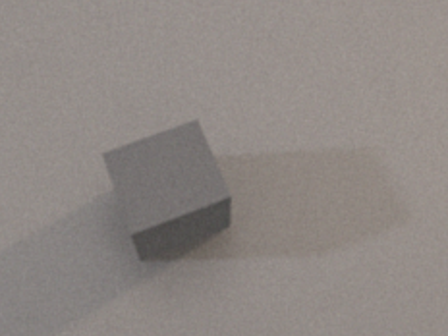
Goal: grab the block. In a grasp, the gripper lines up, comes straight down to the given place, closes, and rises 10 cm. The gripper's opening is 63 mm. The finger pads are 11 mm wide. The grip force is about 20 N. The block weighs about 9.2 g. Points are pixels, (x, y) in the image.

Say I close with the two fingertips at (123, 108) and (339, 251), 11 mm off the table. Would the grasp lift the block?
No.
